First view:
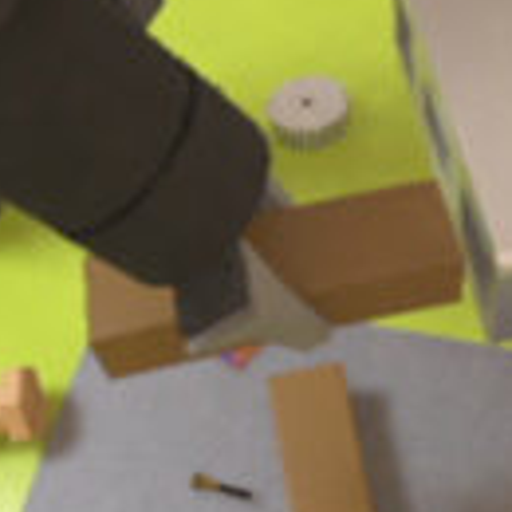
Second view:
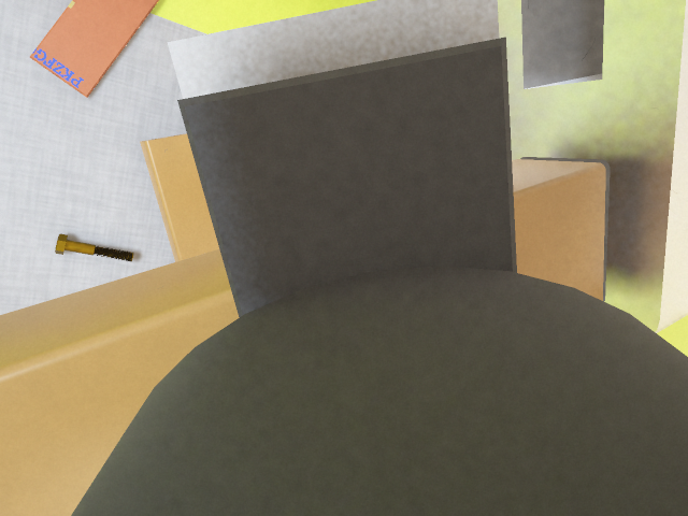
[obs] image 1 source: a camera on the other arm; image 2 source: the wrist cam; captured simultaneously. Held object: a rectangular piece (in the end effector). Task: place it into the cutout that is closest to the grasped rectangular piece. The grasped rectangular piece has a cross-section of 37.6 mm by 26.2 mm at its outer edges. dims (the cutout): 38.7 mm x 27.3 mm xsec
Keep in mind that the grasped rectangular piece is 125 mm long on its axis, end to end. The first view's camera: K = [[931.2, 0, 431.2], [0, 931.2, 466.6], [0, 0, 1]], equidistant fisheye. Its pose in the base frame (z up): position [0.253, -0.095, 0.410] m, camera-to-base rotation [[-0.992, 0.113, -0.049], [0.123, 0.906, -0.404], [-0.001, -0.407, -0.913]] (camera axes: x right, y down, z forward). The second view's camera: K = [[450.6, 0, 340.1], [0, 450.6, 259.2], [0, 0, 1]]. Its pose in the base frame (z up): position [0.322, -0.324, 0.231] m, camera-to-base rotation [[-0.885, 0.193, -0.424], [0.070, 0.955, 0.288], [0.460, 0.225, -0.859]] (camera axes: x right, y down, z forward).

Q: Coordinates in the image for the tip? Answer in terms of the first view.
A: (449, 239)
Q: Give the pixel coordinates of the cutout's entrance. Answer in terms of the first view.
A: (474, 249)
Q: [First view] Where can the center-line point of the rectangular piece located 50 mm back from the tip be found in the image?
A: (307, 268)
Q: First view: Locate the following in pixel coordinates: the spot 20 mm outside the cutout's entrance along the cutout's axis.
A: (418, 259)
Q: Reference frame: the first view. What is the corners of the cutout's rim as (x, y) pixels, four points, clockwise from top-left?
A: (462, 183), (490, 269), (486, 315), (460, 231)
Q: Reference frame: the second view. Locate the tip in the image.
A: (555, 233)
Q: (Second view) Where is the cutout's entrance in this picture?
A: (559, 228)
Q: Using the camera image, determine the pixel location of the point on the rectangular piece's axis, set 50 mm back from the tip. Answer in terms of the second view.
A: (395, 299)
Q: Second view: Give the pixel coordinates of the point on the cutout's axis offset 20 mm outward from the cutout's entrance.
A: (507, 248)
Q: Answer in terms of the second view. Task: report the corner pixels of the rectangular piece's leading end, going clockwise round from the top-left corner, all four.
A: (512, 158), (606, 163), (602, 314), (518, 285)
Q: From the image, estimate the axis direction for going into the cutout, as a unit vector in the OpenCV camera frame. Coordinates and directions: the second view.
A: [0.87, -0.29, 0.39]
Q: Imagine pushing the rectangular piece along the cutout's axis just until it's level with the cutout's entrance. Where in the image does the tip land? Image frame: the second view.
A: (577, 224)
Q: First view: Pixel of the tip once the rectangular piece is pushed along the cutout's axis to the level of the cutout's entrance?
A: (473, 235)
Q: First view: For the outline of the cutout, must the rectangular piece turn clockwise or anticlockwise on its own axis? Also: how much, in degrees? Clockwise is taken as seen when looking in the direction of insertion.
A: 0°
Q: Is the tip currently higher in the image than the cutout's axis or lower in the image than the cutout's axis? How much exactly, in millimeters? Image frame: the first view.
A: Higher, 5 mm
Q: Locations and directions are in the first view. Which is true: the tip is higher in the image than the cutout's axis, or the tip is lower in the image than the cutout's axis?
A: Higher
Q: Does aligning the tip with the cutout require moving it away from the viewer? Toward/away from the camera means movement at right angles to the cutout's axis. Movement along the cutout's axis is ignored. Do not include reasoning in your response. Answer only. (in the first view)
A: Yes
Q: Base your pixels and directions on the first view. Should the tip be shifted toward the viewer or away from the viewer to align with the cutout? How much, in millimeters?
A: Away, 3 mm
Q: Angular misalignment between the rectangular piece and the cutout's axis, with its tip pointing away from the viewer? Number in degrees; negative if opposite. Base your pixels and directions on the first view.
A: 0
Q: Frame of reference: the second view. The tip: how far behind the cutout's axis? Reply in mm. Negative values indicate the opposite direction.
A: -6
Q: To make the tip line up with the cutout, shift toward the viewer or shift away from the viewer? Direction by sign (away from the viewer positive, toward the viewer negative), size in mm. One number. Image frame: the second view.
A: 6
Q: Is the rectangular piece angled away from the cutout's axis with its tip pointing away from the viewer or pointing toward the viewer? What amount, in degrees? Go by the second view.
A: Toward, 1°
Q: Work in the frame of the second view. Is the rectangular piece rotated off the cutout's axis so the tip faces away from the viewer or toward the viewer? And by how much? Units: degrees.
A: Toward, 1°
